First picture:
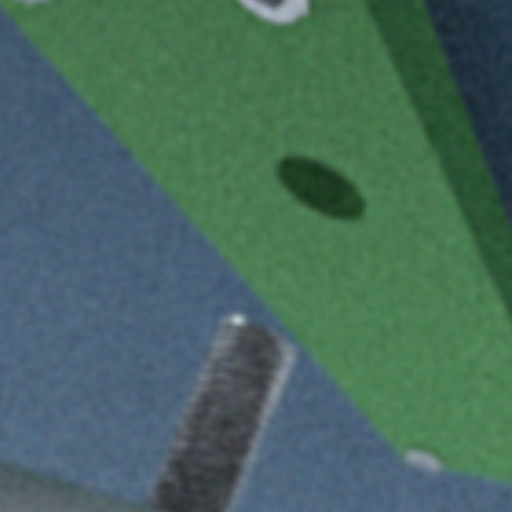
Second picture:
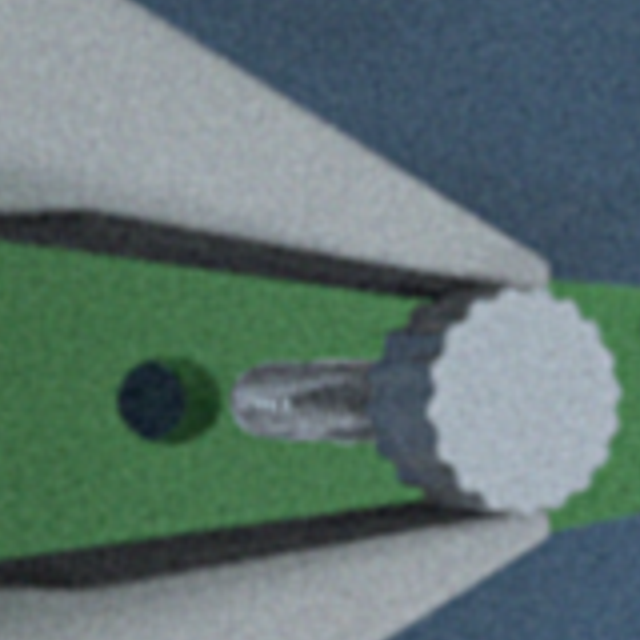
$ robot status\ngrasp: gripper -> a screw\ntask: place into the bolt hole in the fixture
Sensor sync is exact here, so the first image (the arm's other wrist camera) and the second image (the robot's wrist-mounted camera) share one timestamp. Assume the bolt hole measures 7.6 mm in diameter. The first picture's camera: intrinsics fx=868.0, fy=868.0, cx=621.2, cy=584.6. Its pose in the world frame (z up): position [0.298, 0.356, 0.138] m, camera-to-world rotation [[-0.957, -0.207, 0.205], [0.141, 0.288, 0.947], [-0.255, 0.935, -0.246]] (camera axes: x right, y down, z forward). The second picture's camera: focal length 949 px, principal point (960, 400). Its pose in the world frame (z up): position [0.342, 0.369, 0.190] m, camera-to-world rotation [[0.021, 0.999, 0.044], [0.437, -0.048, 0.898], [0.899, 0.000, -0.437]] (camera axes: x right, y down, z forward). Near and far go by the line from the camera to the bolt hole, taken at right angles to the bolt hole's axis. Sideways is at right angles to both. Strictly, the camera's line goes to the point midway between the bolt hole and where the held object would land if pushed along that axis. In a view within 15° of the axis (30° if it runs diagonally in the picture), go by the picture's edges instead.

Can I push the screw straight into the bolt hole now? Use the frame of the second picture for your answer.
Yes. It's lined up and straight, so slide it straight in.
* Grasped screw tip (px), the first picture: (260, 337)
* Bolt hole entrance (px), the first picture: (321, 189)
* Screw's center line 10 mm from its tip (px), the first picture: (213, 449)
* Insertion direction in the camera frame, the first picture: [0.26, -0.94, 0.25]
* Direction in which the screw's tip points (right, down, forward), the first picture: [0.26, -0.94, 0.25]
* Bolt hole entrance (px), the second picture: (171, 400)
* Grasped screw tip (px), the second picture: (270, 400)
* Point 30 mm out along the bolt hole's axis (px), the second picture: (400, 400)
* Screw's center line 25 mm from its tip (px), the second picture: (491, 400)
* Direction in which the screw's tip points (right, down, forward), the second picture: [-0.90, 0.00, 0.44]
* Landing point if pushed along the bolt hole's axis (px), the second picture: (171, 400)
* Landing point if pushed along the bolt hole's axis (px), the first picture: (321, 189)
